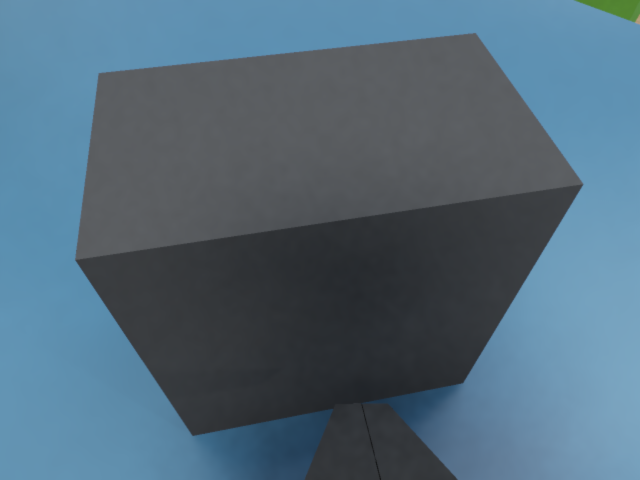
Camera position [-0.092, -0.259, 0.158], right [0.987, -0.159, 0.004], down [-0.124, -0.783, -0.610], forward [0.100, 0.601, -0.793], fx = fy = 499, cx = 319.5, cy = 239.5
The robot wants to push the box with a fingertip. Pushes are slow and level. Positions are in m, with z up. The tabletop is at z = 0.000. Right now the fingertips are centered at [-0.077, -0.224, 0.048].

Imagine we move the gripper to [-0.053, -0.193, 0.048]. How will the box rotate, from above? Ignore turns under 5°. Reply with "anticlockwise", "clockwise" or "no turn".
anticlockwise
